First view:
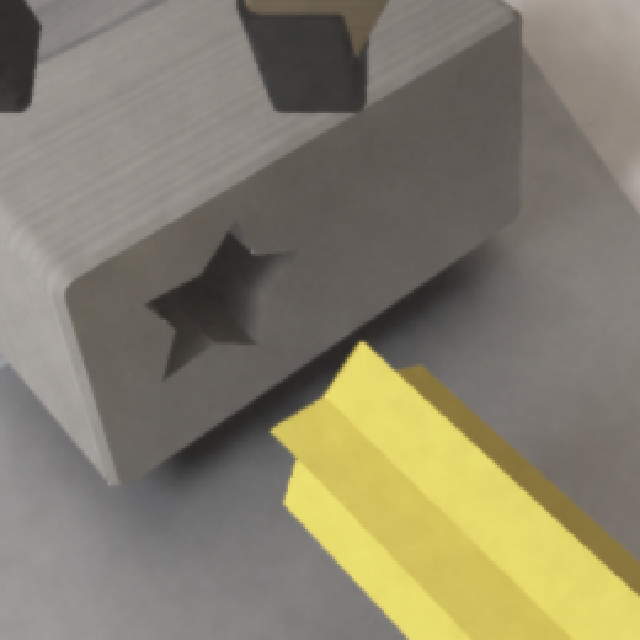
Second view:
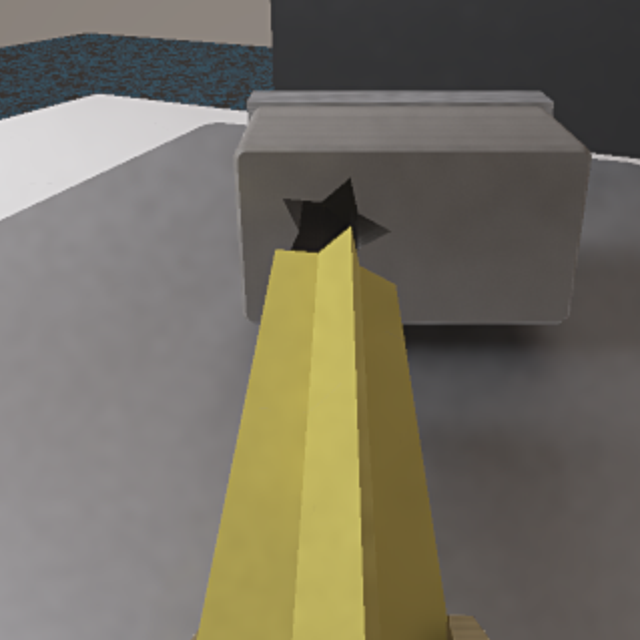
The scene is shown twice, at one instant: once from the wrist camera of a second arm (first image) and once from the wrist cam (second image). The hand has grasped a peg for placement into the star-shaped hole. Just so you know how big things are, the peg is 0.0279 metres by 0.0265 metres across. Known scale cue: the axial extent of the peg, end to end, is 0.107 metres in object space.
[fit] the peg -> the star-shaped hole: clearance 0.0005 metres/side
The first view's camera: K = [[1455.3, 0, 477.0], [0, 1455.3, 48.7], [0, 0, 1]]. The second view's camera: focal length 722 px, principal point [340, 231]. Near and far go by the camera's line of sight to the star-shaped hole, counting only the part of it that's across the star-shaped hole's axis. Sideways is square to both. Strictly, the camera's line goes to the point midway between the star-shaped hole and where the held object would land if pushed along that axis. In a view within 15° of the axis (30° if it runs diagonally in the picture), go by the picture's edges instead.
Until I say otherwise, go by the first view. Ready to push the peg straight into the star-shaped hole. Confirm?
Yes. It's lined up and straight, so slide it straight in.
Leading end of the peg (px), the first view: [339, 416]
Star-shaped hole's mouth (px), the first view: [222, 300]
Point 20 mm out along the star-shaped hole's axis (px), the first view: [299, 376]
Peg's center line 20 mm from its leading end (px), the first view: [430, 505]
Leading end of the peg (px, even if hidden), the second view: [330, 282]
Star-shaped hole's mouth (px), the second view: [331, 231]
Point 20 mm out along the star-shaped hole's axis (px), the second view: [330, 264]
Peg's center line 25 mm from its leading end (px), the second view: [328, 341]
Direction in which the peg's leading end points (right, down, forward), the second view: [0.00, -0.39, 0.92]
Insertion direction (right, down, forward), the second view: [0.00, -0.39, 0.92]
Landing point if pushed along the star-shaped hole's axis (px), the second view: [331, 231]
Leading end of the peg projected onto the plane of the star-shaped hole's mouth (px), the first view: [222, 300]
